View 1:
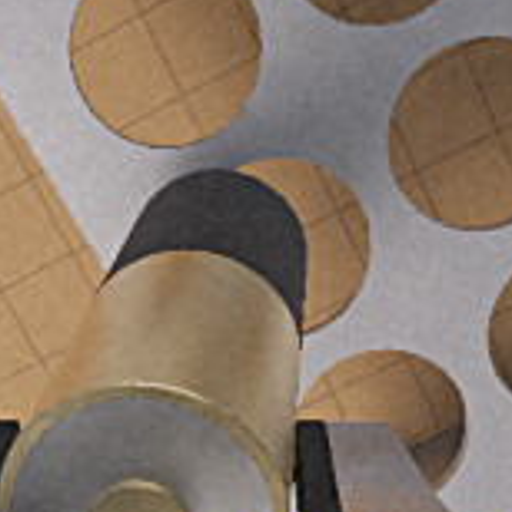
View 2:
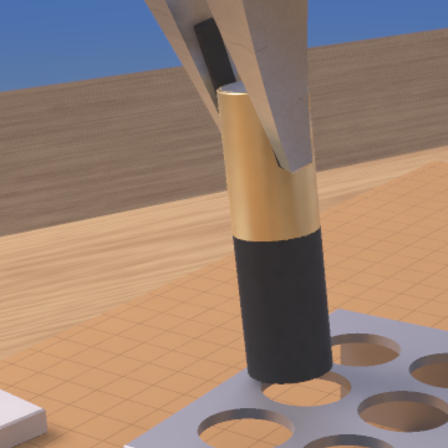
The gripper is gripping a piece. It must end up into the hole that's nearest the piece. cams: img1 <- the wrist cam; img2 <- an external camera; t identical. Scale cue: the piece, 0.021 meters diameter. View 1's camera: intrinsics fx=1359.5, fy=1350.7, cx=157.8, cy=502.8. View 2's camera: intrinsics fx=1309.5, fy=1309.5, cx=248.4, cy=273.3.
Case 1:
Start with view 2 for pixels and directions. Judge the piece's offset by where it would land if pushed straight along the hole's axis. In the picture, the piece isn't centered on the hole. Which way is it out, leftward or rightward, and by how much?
Leftward, 4 mm
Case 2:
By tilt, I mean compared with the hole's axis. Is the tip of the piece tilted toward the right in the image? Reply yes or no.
yes
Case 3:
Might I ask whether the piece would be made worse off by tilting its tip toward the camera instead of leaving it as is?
Yes
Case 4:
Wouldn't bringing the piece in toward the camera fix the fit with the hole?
Yes
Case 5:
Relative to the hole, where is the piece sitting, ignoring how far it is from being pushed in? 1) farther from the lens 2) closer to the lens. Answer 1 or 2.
1
